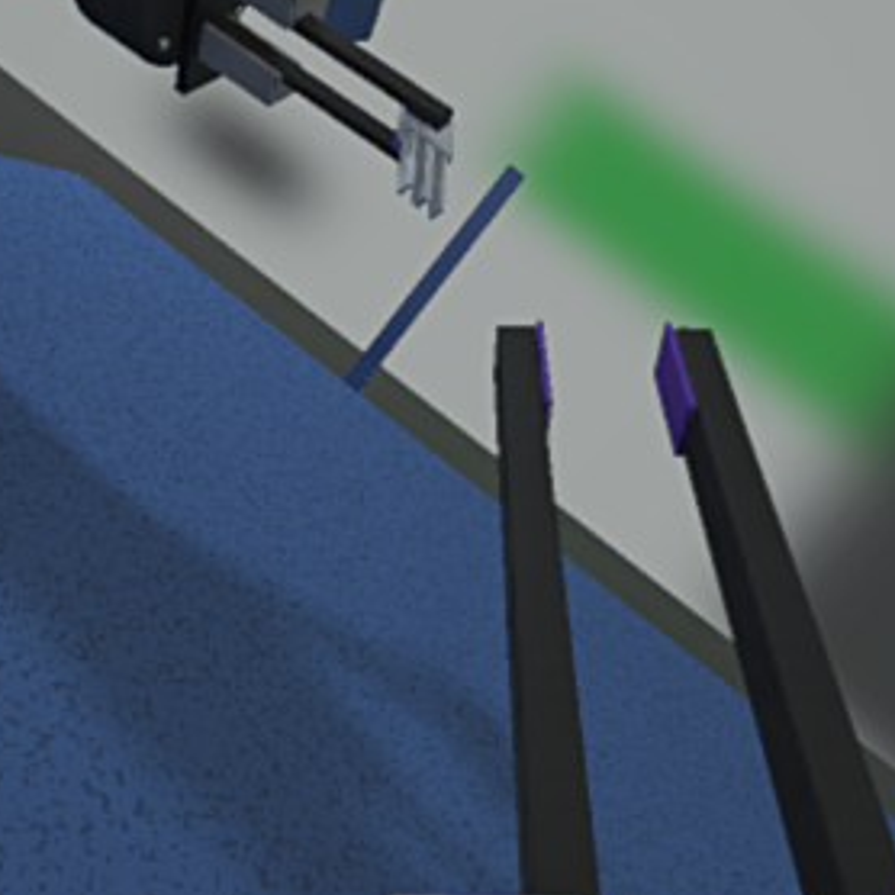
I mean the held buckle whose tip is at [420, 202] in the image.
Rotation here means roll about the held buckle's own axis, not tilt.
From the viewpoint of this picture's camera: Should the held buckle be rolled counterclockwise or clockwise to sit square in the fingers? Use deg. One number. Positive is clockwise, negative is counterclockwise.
-27
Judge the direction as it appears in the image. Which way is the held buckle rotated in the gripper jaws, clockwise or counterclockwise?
Clockwise
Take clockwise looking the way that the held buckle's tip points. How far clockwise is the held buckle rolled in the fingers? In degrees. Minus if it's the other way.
-27
